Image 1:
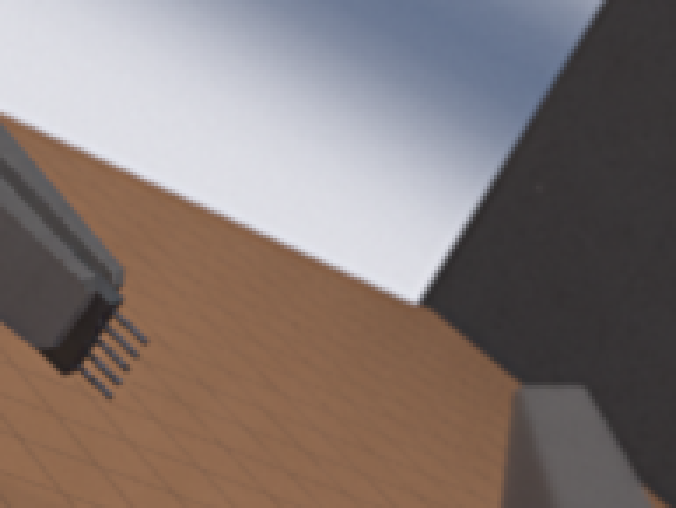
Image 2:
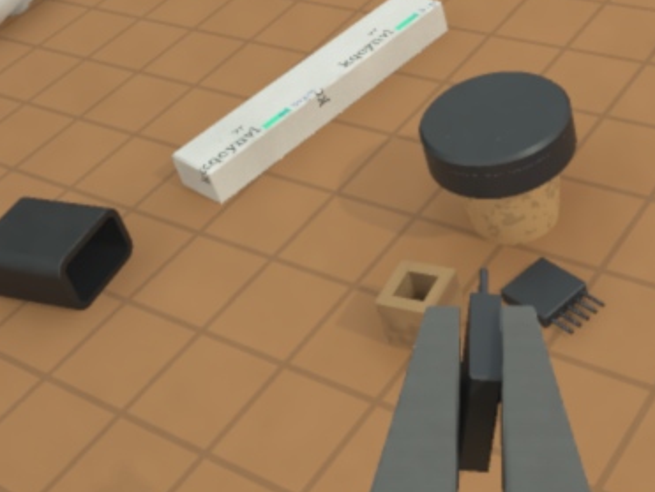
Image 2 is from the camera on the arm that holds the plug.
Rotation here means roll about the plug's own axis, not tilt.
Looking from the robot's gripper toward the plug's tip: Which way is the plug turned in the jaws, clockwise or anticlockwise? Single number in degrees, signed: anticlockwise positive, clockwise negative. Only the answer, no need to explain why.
-6
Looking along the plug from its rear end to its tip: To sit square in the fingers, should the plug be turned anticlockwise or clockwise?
anticlockwise
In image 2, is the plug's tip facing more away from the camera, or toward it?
away
